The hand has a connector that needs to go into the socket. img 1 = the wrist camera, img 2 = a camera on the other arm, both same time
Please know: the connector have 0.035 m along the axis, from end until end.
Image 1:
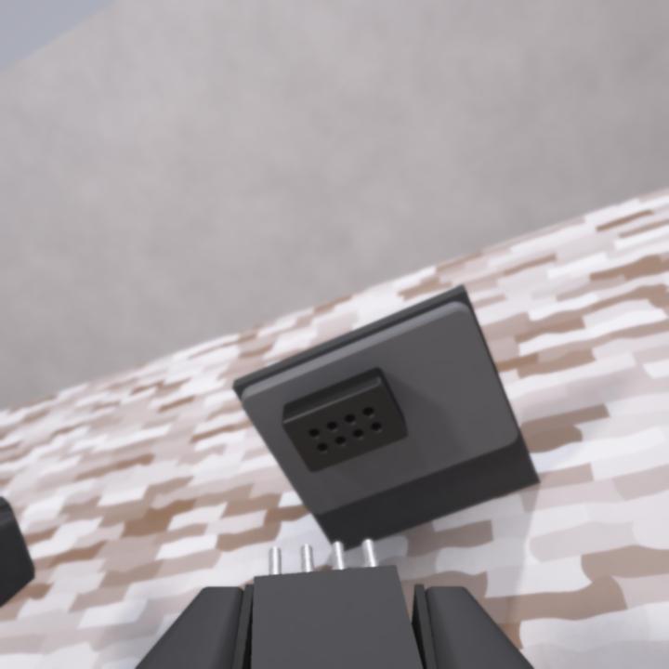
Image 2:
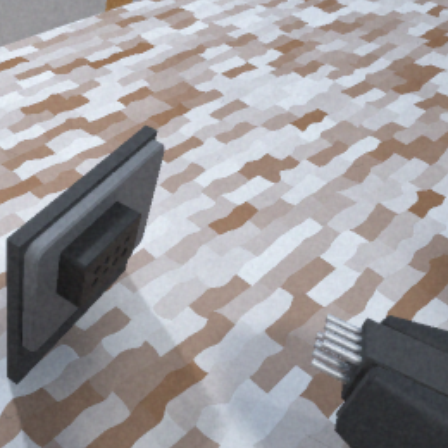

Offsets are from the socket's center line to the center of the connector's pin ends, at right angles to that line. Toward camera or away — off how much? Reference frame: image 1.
13 mm toward the camera.
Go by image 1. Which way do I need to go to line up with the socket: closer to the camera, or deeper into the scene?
Deeper into the scene.
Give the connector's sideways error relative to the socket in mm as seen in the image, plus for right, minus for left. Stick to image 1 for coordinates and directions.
-6 mm
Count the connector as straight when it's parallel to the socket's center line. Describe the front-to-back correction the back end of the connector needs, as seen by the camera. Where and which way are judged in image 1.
Leaning away from the camera
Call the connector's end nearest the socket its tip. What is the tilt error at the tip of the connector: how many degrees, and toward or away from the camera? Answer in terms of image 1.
2° away from the camera
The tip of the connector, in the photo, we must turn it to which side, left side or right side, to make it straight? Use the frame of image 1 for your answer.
right
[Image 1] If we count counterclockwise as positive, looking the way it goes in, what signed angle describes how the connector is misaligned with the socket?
-25°
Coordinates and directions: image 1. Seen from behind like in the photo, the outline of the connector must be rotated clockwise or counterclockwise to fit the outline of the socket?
counterclockwise
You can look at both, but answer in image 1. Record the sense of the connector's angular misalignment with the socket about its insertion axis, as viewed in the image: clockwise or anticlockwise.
clockwise
